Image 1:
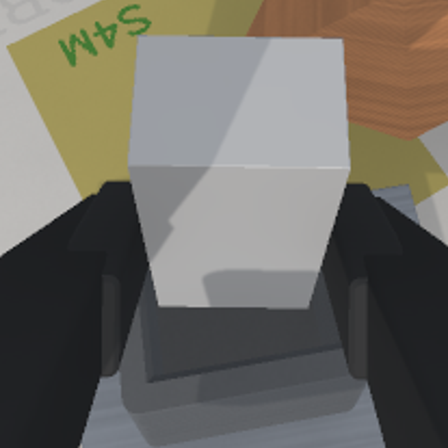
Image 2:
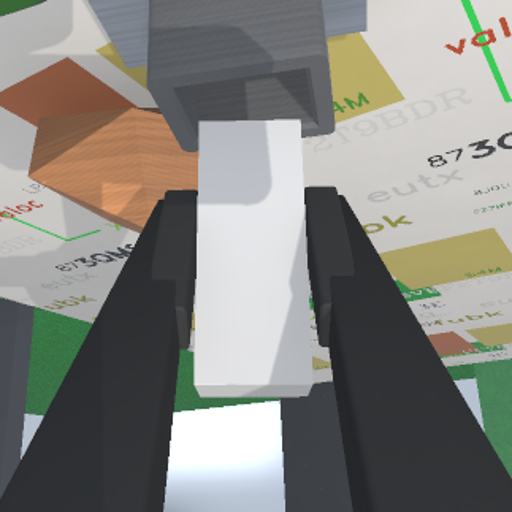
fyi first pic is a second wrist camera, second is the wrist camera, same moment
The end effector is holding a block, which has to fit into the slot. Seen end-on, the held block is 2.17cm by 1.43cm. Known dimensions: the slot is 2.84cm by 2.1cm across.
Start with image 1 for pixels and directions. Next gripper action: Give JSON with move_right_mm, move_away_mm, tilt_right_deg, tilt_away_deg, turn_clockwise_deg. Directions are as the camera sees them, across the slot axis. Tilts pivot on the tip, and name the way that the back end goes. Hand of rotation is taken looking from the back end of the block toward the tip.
{"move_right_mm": 0.4, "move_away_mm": -2.4, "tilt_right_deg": -1, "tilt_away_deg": 1, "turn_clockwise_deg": -10}
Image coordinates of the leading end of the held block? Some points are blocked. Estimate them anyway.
x=234, y=257
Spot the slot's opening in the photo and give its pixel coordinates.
x=237, y=285
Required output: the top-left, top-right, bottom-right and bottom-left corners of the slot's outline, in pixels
x=138, y=232, x=314, y=203, x=343, y=340, x=153, y=374
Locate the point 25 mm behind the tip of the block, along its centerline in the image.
x=236, y=201
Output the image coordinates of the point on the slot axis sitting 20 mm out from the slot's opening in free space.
x=236, y=244
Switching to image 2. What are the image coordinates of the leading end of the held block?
x=250, y=138
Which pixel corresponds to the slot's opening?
x=246, y=109
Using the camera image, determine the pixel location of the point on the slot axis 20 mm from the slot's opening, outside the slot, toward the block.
x=249, y=189
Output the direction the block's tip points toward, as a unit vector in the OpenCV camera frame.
[0.00, -0.93, 0.37]
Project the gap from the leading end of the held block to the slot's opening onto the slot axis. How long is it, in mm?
6.1 mm
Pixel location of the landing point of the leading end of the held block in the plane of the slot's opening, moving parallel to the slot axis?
x=249, y=114
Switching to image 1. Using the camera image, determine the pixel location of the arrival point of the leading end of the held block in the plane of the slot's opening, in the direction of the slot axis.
x=234, y=269
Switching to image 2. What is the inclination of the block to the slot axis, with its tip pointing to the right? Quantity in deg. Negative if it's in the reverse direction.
1
